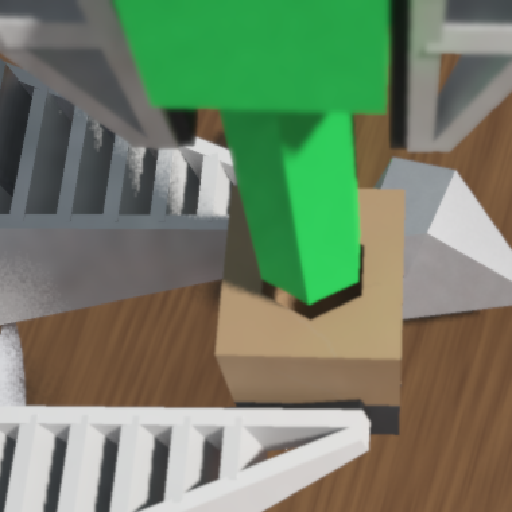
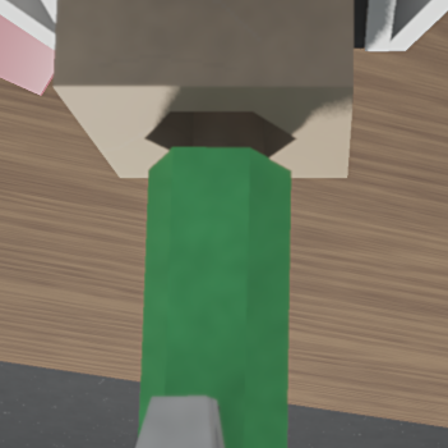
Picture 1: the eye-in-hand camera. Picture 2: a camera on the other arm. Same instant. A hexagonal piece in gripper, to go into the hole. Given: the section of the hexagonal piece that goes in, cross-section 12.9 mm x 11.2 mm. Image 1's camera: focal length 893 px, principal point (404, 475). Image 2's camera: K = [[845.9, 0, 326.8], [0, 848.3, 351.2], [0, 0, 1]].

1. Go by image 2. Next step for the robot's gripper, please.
It's lined up and straight, so slide it straight in.
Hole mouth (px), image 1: (313, 269)
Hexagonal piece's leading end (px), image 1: (311, 255)
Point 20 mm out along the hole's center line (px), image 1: (296, 159)
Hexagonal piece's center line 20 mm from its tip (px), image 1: (294, 141)
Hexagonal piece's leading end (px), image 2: (220, 170)
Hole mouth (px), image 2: (220, 138)
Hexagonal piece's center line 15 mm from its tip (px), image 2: (215, 335)
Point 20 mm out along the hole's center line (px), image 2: (216, 359)
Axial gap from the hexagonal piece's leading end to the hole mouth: 2.9 mm
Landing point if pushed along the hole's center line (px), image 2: (220, 138)
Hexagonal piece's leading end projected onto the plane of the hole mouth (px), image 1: (313, 269)
